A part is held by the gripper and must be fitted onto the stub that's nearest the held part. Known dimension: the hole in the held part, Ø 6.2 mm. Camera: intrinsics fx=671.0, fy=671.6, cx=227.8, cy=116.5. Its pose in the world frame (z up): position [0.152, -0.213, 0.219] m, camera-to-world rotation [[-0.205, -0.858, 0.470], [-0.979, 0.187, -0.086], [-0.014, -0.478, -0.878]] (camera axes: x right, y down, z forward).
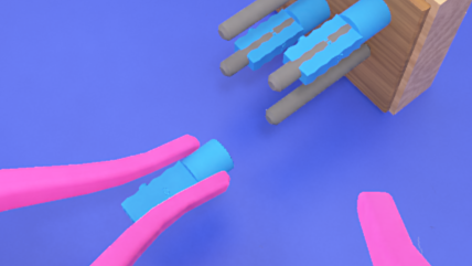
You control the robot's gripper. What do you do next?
It's lined up and straight, so guide it straight on.
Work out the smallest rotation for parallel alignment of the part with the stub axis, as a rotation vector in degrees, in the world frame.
[0, 0, 0]
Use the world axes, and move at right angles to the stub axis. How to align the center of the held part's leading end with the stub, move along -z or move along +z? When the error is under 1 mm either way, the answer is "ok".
ok
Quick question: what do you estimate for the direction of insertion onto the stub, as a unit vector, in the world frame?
[0.45, -0.89, 0.00]
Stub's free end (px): (268, 119)
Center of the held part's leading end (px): (223, 153)
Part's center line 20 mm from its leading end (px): (172, 190)
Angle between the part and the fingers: 23 degrees
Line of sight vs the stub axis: 70 degrees
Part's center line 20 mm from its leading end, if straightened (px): (172, 190)
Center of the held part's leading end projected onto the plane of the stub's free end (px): (268, 119)
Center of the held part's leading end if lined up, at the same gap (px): (223, 153)
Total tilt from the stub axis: 0 degrees
